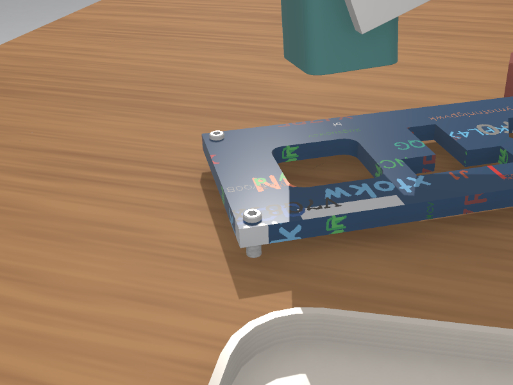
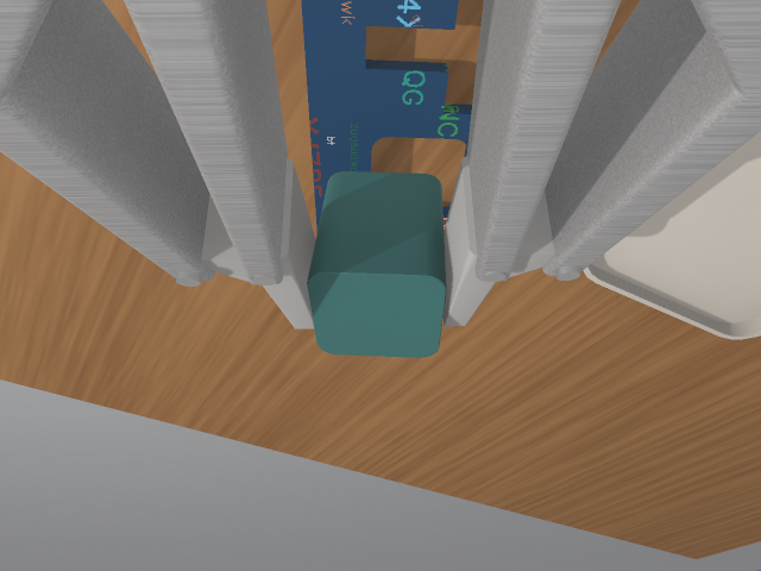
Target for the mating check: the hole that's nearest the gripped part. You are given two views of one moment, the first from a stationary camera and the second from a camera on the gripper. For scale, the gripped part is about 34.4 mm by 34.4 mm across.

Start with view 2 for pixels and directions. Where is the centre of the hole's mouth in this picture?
(417, 180)
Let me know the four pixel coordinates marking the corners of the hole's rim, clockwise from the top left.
(372, 136), (471, 139), (456, 218), (369, 216)
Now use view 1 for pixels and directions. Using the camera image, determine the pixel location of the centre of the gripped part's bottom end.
(339, 59)
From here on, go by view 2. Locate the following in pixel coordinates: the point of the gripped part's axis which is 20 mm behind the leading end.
(381, 262)
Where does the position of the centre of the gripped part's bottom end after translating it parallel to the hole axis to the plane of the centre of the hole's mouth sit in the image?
(383, 158)
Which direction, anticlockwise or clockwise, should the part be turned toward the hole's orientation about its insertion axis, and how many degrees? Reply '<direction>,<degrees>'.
clockwise,3
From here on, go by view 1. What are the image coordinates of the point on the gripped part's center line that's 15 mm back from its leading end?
(338, 17)
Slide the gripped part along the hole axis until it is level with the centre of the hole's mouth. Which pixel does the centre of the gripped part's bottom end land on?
(336, 144)
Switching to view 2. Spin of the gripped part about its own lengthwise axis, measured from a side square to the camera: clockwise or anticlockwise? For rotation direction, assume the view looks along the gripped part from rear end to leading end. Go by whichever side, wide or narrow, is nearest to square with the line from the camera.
Anticlockwise
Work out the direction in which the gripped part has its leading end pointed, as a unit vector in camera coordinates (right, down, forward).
[0.04, -0.74, 0.67]
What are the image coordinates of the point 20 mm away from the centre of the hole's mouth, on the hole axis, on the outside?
(421, 213)
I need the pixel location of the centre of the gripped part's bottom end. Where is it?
(384, 217)
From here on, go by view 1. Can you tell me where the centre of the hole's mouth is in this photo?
(325, 161)
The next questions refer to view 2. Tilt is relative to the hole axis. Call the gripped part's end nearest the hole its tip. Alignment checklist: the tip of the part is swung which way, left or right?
right
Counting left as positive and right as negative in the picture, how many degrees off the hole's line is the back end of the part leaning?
4°
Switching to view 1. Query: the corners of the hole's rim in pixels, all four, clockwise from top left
(268, 147), (354, 137), (388, 175), (292, 189)
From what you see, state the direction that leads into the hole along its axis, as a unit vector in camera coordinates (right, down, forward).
[0.03, 0.88, 0.48]
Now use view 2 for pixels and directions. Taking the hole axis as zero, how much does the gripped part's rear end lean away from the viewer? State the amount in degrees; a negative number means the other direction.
1
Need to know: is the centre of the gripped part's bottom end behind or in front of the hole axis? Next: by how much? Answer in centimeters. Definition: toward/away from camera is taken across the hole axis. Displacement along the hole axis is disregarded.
1.1 cm in front
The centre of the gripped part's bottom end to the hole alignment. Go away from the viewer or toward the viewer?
Away
